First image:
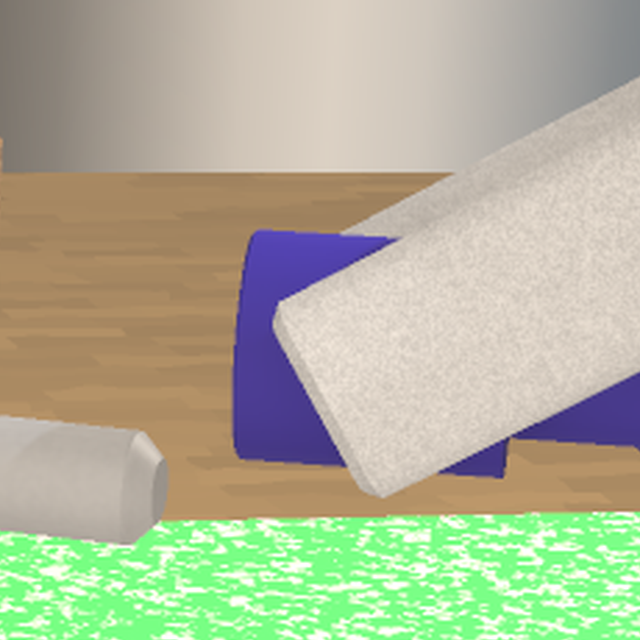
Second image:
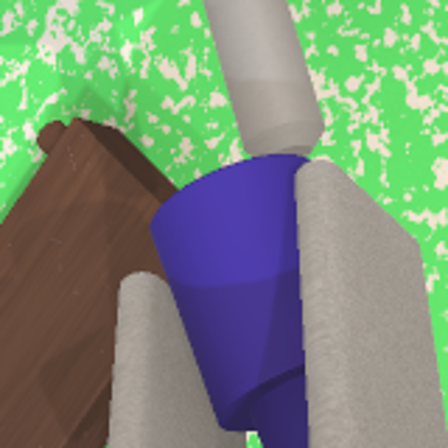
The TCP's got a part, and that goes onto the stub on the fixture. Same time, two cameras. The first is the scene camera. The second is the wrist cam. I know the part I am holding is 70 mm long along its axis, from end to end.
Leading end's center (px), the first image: (246, 344)
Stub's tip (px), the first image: (159, 491)
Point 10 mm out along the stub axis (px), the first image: (286, 505)
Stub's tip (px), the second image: (289, 155)
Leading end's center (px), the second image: (234, 198)
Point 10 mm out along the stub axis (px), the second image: (315, 244)
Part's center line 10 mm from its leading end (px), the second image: (269, 291)
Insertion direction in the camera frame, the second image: [-0.25, -0.86, 0.45]
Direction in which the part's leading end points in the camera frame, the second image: [-0.34, -0.80, 0.50]
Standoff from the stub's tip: 6 mm
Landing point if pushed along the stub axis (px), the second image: (218, 139)
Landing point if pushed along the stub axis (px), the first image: (165, 336)
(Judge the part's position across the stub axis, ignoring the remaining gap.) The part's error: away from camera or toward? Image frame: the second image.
Toward the camera.
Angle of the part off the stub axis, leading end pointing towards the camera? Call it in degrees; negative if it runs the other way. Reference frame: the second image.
-4
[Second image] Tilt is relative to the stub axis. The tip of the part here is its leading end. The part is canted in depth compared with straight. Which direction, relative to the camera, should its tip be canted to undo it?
Toward the camera
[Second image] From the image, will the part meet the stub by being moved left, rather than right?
No
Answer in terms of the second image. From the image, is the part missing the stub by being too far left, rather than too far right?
Yes
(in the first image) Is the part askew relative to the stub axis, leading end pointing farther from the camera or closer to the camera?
Closer
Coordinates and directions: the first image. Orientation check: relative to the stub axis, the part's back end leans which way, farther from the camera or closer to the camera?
Farther
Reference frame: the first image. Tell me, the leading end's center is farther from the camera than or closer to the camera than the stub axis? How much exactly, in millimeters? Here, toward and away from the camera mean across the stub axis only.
4 mm closer
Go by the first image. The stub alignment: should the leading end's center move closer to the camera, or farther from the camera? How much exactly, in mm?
4 mm farther
